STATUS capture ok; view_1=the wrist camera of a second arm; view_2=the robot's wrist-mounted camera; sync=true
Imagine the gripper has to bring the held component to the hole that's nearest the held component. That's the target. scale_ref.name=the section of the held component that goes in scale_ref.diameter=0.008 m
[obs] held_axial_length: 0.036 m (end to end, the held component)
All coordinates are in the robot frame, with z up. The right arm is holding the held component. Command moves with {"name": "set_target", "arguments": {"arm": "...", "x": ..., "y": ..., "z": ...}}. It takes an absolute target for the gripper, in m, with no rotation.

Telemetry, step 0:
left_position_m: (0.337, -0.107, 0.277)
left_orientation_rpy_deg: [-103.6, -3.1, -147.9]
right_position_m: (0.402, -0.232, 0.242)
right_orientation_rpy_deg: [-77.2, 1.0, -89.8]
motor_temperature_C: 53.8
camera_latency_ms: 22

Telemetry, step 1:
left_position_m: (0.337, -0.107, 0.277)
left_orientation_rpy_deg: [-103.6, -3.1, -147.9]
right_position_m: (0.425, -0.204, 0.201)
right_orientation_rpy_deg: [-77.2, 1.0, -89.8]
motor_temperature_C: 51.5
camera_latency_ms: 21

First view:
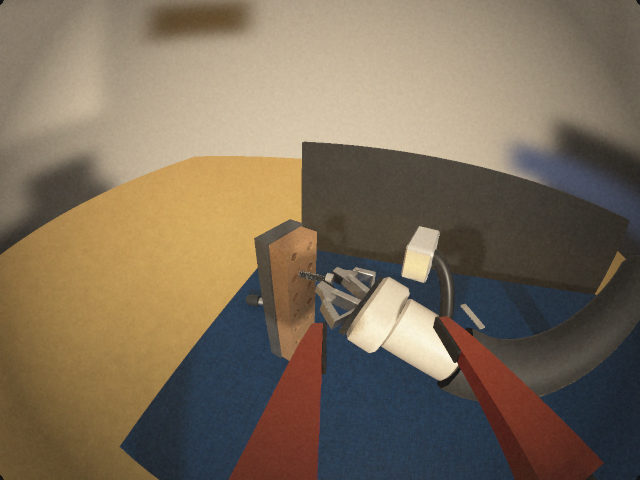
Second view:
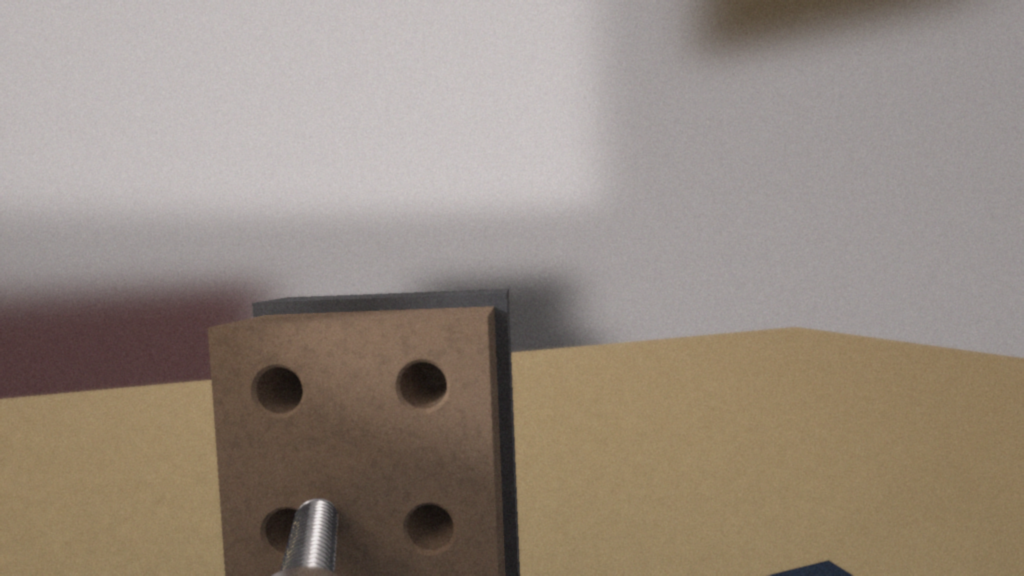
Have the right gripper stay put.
{"name": "set_target", "arguments": {"arm": "right", "x": 0.425, "y": -0.204, "z": 0.201}}
